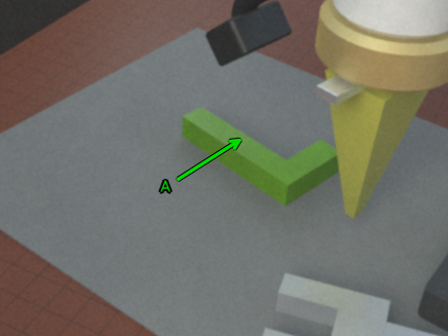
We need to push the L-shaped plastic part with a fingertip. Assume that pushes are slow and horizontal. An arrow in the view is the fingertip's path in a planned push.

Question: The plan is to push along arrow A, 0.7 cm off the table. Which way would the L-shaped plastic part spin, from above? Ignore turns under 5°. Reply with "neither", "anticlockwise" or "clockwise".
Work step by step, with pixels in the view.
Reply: The push goes from (178, 179) to (239, 140).
In the view, it goes mostly right.
The center of mass is at (259, 157).
The push's line passes above the center of mass.
Pushing right, above the center of mass, turns it clockwise.
Answer: clockwise
